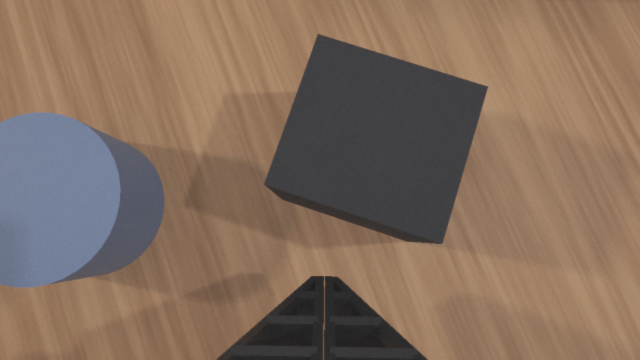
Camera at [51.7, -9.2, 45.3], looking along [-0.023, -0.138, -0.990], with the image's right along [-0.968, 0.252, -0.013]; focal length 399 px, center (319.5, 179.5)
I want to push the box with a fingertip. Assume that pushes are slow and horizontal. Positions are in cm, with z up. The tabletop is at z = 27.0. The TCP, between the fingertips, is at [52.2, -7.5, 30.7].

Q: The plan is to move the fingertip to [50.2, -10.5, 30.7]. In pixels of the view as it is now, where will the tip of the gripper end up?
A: [356, 189]

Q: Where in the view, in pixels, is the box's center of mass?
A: [368, 152]

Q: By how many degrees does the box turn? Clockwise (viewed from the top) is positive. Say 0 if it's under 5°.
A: 0
